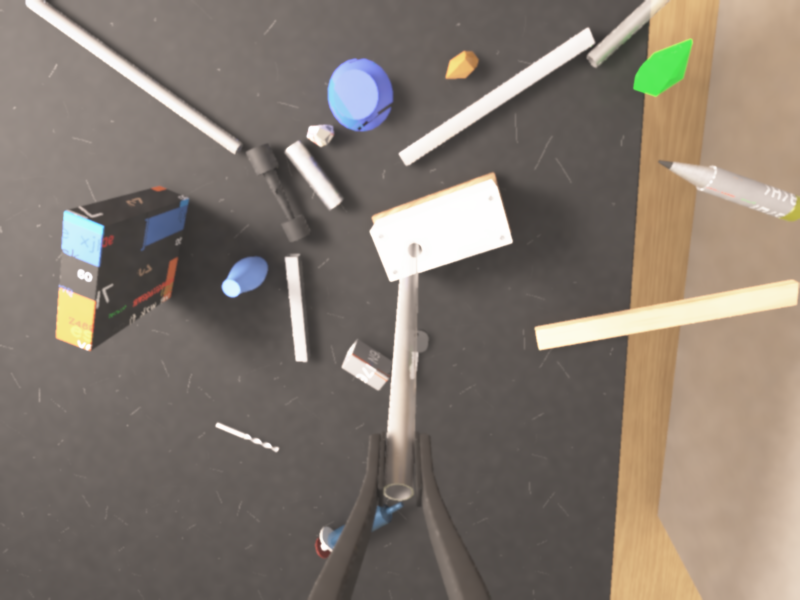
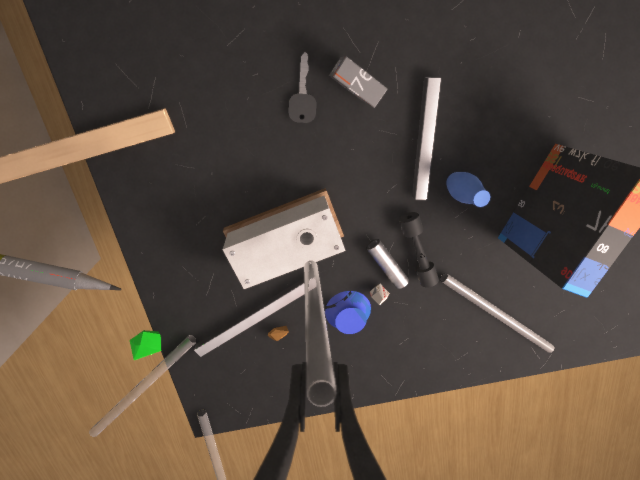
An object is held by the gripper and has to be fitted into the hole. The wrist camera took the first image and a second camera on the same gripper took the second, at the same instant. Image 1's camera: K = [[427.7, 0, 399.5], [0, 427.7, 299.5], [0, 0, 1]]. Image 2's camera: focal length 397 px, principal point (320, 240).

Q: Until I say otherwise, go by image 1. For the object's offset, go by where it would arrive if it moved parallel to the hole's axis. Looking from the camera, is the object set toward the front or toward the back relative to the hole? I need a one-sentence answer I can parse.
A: It is set toward the front.
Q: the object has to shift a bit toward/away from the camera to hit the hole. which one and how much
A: away, 10.1 mm
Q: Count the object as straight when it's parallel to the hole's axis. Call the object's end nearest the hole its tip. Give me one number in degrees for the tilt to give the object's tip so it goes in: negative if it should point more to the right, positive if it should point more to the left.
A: -5°
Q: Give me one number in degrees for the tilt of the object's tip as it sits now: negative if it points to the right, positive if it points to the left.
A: +5°
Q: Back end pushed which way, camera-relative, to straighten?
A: Toward the camera.
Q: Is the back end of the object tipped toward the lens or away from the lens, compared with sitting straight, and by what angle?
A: Away from the lens, 12°
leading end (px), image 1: (410, 246)
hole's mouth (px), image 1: (414, 250)
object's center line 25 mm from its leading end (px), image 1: (409, 268)
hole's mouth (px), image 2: (306, 238)
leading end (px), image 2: (310, 267)
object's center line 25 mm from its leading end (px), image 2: (311, 277)
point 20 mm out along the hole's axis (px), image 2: (308, 249)
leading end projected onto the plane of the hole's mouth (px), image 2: (308, 251)
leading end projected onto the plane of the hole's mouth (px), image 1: (413, 235)
